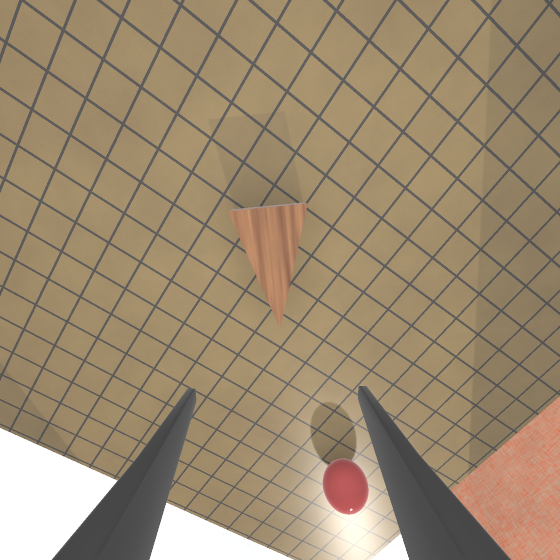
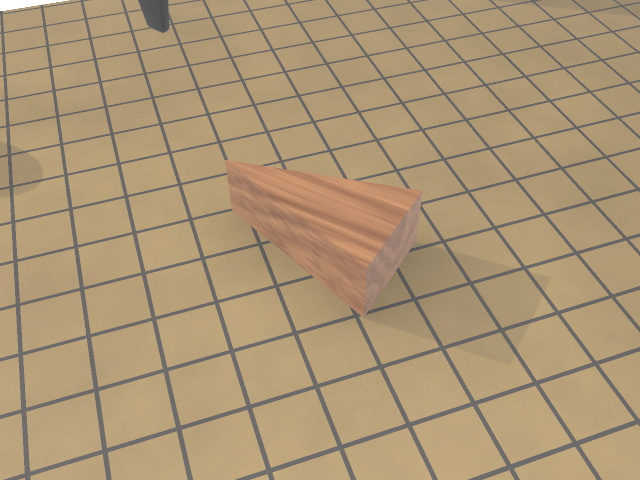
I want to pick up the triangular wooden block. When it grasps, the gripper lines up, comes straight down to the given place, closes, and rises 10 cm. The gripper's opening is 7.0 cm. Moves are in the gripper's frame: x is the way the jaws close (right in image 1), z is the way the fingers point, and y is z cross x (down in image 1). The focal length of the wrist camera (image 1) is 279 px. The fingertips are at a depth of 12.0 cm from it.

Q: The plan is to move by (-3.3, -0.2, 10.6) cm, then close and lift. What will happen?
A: A finger hits the triangular wooden block on the way in.
